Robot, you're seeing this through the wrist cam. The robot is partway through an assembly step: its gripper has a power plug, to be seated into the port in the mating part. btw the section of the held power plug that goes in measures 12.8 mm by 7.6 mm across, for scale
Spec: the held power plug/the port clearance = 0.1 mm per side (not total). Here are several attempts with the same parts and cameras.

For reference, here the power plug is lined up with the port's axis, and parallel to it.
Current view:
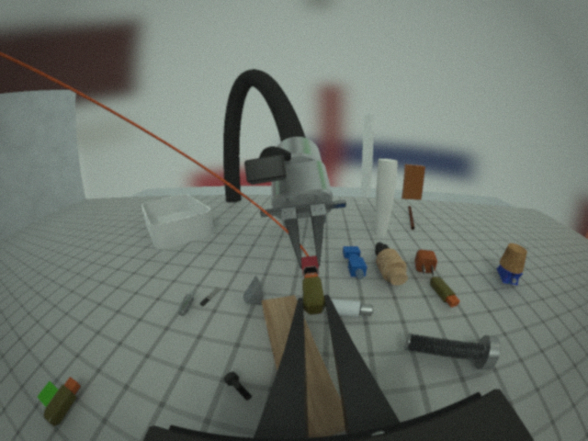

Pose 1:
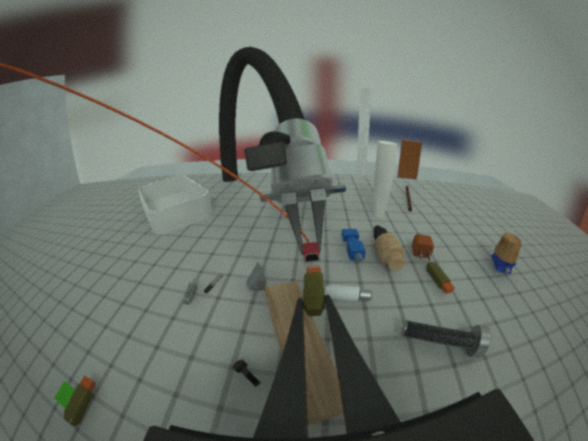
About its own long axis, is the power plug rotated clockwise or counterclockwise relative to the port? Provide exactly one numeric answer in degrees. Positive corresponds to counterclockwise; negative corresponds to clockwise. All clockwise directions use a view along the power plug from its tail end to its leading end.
0
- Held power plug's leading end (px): [313, 268]

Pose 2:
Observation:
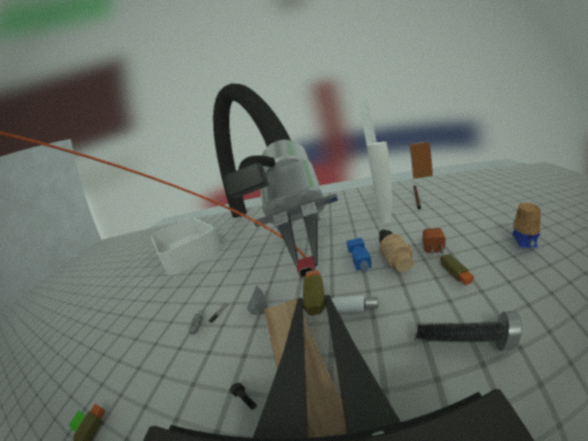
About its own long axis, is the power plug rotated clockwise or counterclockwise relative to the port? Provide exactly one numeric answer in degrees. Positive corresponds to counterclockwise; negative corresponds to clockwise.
-1
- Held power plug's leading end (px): [312, 274]

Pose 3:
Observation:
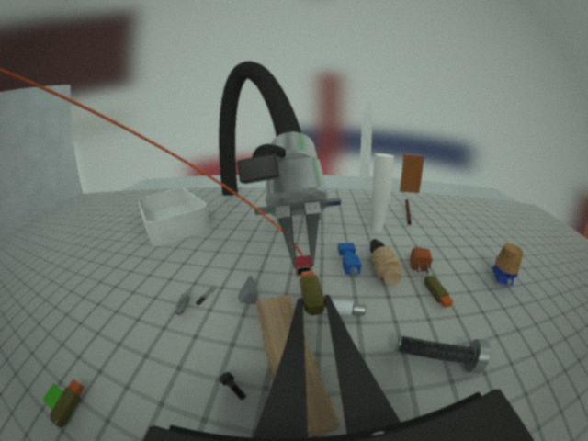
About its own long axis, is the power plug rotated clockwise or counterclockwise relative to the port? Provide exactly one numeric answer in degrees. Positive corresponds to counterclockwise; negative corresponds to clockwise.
2
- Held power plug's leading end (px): [307, 274]

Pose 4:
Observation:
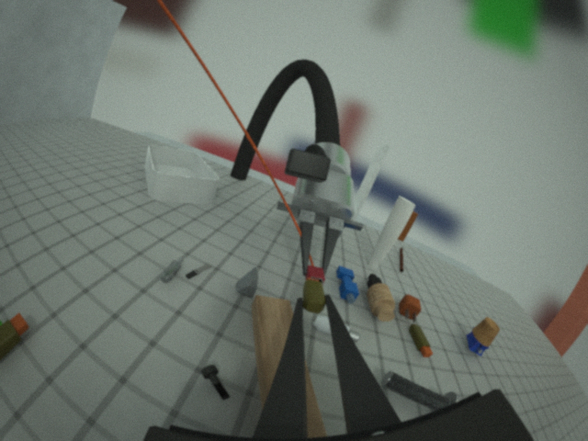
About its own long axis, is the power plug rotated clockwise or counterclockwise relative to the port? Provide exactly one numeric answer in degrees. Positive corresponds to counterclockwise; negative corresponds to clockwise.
1
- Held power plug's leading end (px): [312, 281]

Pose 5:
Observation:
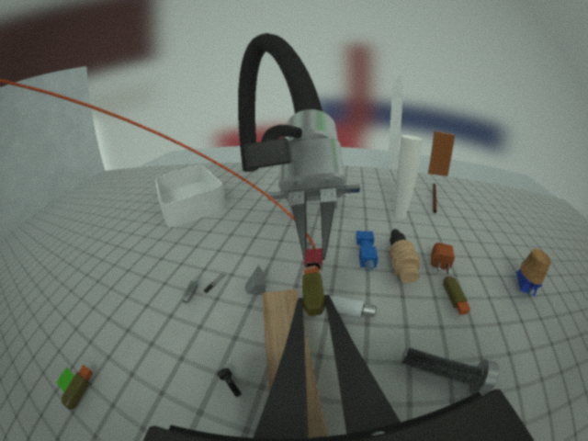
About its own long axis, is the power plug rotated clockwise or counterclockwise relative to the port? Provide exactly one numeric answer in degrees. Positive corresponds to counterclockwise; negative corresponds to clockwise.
6
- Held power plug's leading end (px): [311, 269]

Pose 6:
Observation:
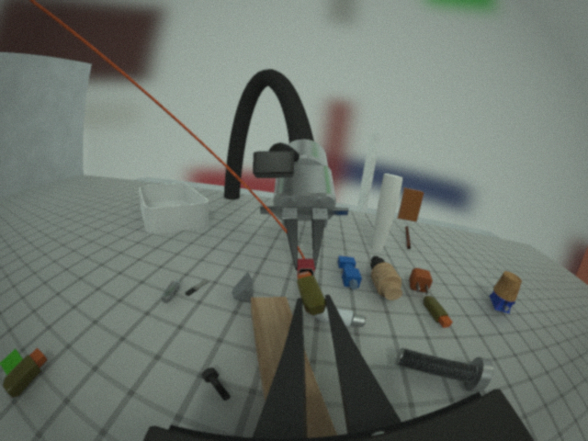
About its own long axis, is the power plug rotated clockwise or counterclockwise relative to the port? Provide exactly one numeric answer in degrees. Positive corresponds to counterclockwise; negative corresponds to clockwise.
12
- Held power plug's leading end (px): [304, 275]

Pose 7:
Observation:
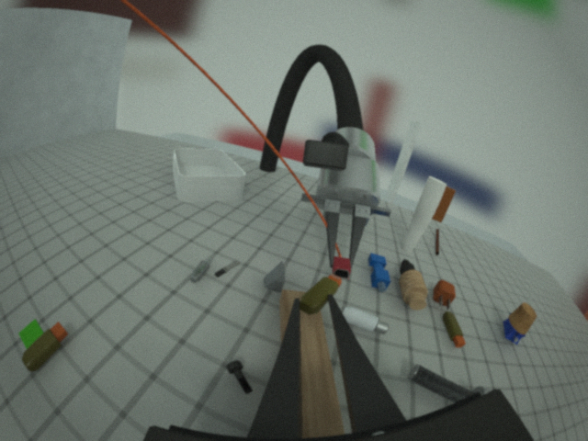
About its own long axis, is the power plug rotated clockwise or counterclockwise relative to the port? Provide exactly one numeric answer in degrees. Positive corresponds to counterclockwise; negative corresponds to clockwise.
-4
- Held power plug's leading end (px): [335, 279]
